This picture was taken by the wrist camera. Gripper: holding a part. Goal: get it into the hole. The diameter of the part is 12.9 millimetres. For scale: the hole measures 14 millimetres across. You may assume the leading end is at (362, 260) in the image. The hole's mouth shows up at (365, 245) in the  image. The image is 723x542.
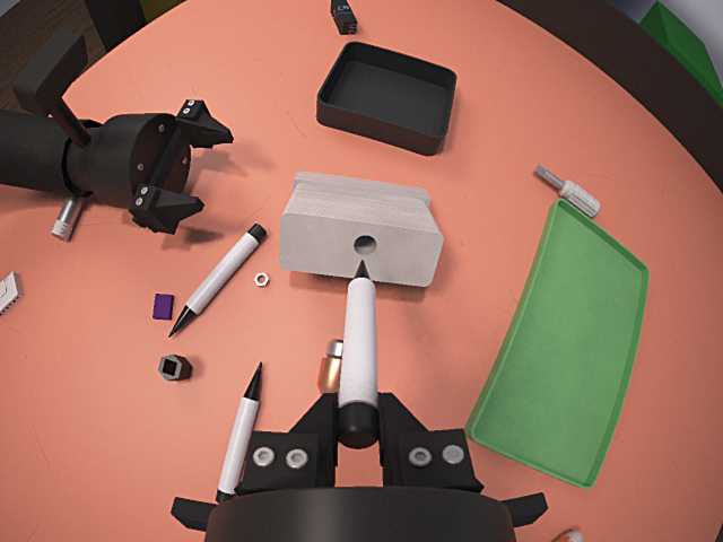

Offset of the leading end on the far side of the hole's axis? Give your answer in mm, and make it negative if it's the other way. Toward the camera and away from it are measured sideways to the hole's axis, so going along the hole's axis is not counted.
-4
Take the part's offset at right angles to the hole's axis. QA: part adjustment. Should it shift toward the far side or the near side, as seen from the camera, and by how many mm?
Far side, 4 mm
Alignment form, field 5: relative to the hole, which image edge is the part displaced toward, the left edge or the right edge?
Left edge
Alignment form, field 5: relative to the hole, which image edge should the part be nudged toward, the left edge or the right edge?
Right edge
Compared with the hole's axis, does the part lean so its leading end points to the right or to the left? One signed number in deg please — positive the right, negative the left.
2
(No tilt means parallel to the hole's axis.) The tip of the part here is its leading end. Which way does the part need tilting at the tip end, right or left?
Left
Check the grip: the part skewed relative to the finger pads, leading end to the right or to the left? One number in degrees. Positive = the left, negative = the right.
-2
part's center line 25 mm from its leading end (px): (361, 286)
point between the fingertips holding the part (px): (357, 402)
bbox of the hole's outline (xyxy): [353, 235, 376, 255]
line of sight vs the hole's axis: 27 degrees
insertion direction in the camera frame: [-0.02, -0.52, 0.86]
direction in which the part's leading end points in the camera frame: [0.02, -0.51, 0.86]
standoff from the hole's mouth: 25 mm
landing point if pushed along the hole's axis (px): (361, 240)
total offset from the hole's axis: 4 mm
